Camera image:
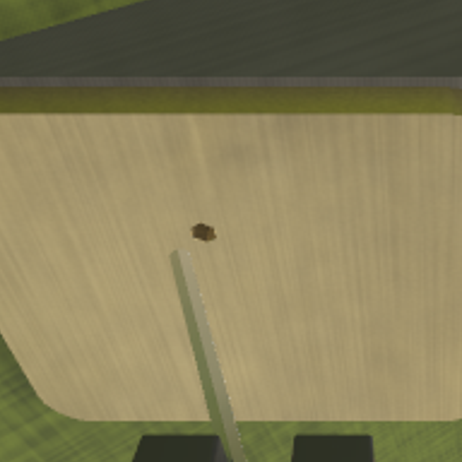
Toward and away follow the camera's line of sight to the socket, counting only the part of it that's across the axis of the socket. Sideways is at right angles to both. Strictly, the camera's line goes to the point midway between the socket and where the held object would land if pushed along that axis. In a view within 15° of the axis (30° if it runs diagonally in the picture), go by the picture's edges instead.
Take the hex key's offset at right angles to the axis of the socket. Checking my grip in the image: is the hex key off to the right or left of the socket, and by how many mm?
Left, 2 mm

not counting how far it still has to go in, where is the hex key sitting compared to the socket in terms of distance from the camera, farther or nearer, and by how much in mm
nearer, 4 mm

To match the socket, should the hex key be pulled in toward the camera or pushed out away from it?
Pushed out

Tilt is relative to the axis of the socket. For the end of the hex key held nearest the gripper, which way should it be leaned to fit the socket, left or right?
left

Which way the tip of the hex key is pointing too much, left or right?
It points too much to the left.
